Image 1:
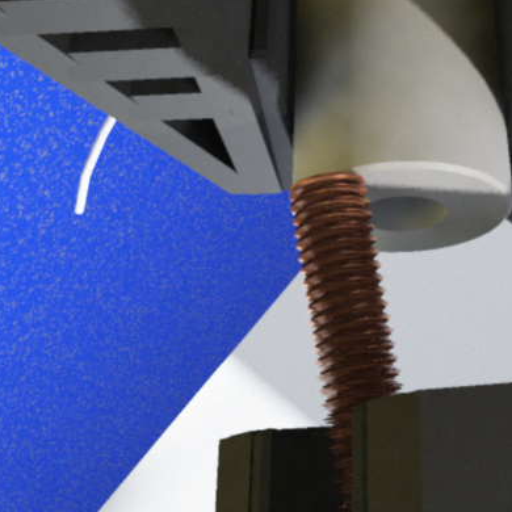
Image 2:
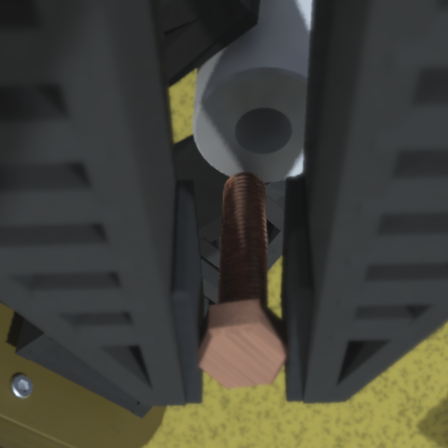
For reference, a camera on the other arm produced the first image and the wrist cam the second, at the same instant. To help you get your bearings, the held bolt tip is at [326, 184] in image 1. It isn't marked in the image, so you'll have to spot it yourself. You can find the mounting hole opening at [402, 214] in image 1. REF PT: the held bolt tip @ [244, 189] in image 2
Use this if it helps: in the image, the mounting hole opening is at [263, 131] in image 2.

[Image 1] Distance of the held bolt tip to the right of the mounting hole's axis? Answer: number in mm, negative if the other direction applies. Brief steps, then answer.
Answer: Tip at [326, 184], mounting hole at [402, 214]
Gap along the axis ≈ 0.7 mm
Pushed straight in, it lands at [326, 176]
Its miss has a component of 74.7 px to the left
Scale that way ≈ 12.68 px/mm
Offset = 74.7 / 12.68 = 5.9 mm
Answer: -5.9

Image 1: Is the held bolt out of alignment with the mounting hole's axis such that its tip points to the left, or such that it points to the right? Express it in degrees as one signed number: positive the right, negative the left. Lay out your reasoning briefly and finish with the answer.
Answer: Tip at [326, 184]
10 mm back along its center line: [348, 316]
If it were straight, that would be at [326, 313]
The difference has a component of 21.5 px to the right
At about 14.14 px/mm, that's 21.5 / 14.14 = 1.5 mm
Its back end leans asin(1.5 / 10) = 9° that way, so its tip points to the left
Answer: -9

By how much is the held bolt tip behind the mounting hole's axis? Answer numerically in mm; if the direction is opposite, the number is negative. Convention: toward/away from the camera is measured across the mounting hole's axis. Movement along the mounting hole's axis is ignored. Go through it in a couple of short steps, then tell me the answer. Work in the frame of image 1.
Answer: Image 1: tip at [326, 184], mounting hole at [402, 214]
Image 2: tip at [244, 189], mounting hole at [263, 131]
Let g be the gap along the axis, d the offset away from image 1's camera, and s the offset to the right in image 1
s ≈ -5.9 mm
In image 1 it looks -2.5 mm out along the axis: 0.92 g + 0.39 d + 0.02 s = -2.5
In image 2 it looks -2.6 mm across the axis (right is positive): 0.8 d - 0.6 s = -2.6
Solving: g = 0.7 mm, d = -7.7 mm
Answer: -7.7

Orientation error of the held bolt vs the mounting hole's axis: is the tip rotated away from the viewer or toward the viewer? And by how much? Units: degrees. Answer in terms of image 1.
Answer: Toward, 7 degrees
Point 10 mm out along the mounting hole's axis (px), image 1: [407, 333]
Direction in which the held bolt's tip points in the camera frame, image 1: [-0.16, -0.92, 0.35]
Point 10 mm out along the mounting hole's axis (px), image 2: [263, 187]
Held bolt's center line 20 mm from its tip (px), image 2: [243, 283]
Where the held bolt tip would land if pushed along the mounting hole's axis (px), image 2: [244, 186]

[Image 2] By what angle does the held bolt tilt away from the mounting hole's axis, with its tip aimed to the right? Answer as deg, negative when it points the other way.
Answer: 0
